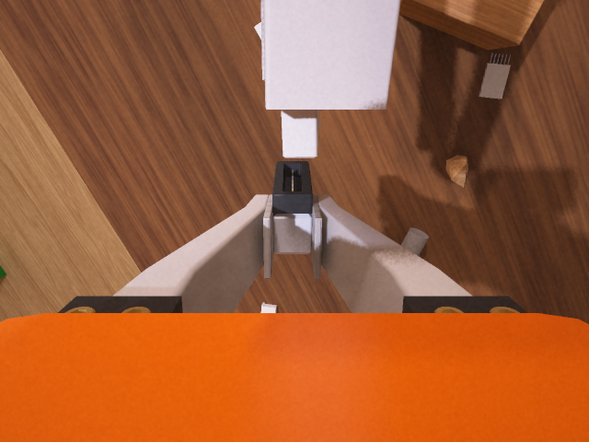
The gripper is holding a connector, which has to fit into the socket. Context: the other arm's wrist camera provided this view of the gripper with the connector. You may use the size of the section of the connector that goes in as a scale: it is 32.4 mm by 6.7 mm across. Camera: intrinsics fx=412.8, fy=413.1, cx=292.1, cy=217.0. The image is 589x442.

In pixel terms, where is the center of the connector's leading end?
[304, 137]
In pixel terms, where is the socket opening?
[292, 176]
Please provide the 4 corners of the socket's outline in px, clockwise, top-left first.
[284, 163], [301, 163], [302, 191], [282, 191]
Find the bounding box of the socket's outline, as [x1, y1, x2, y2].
[282, 163, 302, 191]
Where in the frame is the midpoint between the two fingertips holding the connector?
[310, 89]
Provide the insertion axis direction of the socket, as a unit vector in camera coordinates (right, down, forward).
[0.00, 0.91, 0.41]
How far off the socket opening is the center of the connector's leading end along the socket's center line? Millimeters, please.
28.5 mm
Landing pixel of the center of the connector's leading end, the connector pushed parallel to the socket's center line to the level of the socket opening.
[302, 248]
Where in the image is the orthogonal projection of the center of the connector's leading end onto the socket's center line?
[292, 99]
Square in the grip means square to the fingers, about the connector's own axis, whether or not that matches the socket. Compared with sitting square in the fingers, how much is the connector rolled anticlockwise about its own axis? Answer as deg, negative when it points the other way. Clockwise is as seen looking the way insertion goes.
-9
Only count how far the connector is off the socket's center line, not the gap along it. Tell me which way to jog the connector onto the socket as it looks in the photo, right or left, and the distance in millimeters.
Left, 3.3 millimeters
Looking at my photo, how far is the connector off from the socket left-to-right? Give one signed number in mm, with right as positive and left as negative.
+3.3 mm
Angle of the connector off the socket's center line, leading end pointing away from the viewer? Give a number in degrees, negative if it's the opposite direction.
0
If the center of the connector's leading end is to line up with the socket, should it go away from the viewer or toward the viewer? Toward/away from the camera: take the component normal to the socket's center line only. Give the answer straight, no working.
away
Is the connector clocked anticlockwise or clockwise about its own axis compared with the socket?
clockwise
